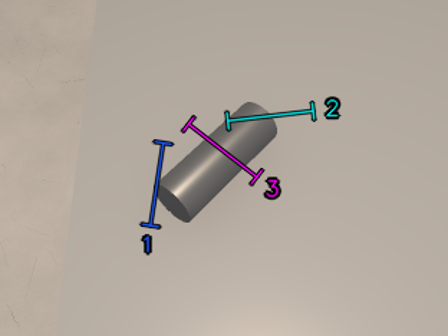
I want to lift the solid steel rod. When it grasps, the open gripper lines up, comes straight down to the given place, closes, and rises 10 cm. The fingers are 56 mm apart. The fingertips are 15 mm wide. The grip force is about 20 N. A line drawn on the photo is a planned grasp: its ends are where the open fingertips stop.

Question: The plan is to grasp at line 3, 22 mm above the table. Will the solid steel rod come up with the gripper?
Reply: No.
